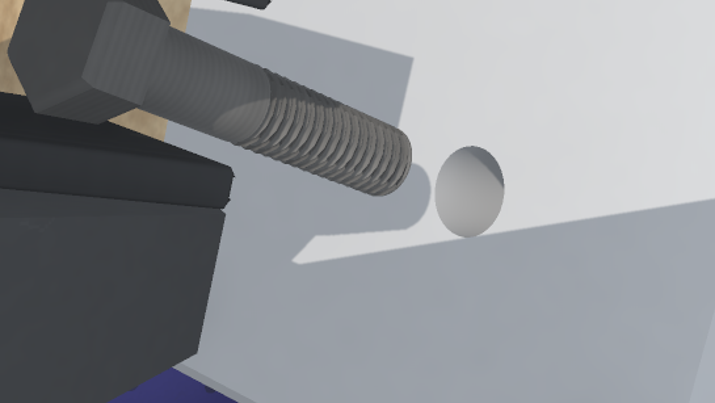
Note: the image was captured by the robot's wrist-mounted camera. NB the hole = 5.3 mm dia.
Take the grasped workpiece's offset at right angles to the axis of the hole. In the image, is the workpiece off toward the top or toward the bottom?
Top
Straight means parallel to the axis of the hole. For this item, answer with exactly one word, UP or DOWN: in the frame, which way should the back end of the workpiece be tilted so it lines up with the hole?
DOWN
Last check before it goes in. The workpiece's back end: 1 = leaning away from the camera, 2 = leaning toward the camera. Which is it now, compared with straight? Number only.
2
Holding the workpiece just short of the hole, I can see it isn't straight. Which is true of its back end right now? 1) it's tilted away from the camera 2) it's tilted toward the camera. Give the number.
2
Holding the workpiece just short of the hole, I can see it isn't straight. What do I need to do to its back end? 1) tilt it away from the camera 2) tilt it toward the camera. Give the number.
1
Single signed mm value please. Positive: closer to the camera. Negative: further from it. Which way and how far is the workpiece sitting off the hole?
-0.7
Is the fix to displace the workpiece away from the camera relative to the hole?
No
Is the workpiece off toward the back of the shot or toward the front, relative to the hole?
Toward the back
